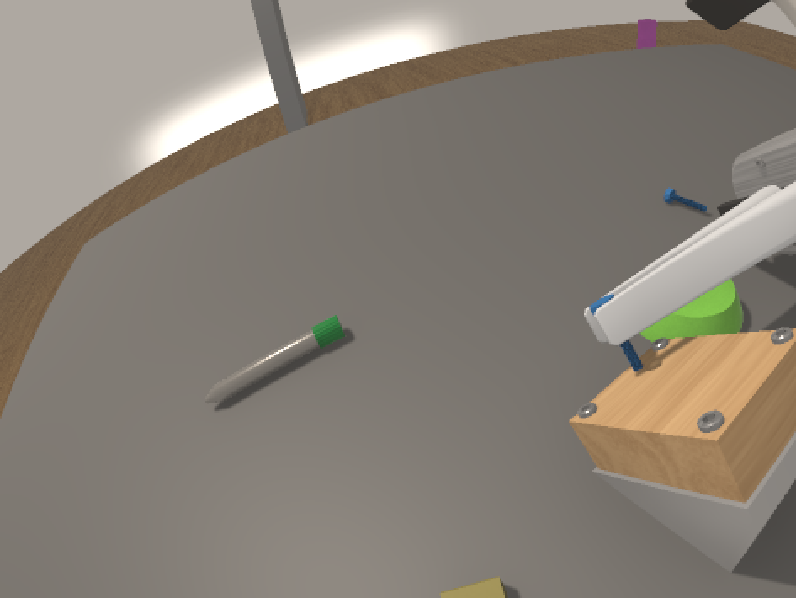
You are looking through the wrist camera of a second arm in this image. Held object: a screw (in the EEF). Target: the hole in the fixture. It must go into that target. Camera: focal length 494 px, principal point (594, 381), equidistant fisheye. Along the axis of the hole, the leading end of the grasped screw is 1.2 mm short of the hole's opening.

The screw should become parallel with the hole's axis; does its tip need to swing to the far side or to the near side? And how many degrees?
far side, 2°
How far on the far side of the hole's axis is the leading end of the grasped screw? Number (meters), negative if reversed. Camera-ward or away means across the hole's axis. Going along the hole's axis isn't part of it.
0.0013
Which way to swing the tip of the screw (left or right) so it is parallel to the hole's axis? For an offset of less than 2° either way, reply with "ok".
ok
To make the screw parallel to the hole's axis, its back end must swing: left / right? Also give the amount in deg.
right, 1°
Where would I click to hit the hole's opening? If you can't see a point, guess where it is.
(654, 365)
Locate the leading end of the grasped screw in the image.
(638, 368)
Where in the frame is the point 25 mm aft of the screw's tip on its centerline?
(605, 307)
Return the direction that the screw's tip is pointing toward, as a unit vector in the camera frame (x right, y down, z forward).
[0.48, 0.82, 0.31]
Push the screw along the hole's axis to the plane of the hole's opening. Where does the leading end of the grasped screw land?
(640, 371)
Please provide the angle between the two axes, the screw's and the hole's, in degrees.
2°
